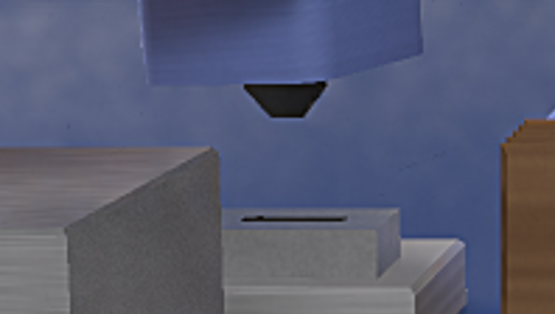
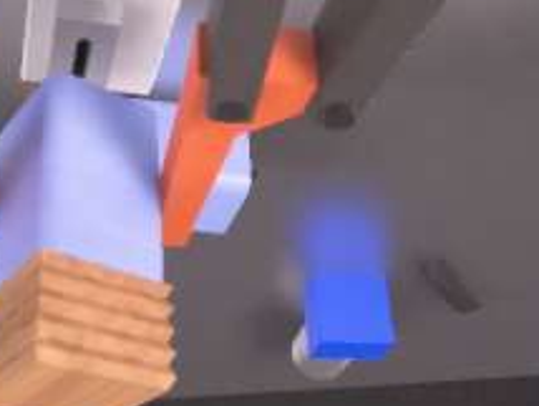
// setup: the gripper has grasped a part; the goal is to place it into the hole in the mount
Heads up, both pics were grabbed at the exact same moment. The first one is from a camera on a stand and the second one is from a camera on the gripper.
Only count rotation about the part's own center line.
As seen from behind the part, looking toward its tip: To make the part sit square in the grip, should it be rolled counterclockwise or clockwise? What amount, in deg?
27° counterclockwise
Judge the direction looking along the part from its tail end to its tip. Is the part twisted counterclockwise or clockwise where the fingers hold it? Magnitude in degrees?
27° clockwise
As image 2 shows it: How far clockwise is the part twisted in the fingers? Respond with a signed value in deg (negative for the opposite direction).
27
